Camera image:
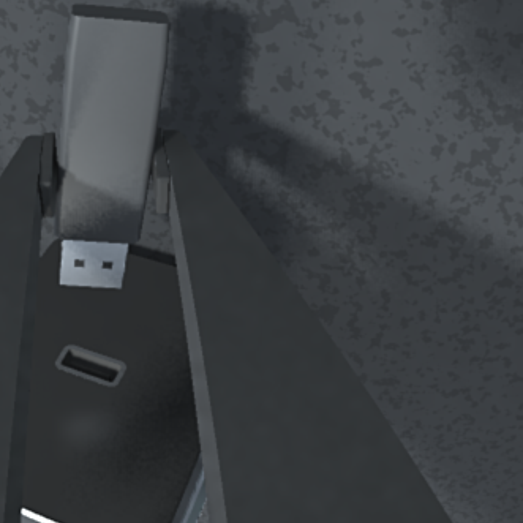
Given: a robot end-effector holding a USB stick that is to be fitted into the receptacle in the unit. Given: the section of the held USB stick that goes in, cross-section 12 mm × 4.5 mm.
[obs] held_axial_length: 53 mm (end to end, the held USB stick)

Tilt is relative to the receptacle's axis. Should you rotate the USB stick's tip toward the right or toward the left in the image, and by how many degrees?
Toward the right, 5°
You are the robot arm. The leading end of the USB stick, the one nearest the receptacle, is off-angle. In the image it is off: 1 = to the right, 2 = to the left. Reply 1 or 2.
2
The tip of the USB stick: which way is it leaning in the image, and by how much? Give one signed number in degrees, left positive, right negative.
5°
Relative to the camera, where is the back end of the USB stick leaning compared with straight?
Away from the camera
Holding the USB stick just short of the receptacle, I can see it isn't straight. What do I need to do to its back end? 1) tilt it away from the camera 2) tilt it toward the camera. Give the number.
2
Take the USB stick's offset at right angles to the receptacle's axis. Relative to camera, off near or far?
Far
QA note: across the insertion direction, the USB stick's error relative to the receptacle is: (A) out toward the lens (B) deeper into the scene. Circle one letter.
B
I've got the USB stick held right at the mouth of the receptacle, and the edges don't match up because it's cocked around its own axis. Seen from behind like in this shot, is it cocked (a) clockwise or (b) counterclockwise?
b
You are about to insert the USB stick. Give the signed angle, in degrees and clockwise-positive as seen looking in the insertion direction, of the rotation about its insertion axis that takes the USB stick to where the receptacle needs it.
+24°
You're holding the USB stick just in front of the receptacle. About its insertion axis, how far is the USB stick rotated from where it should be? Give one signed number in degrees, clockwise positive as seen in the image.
-24°
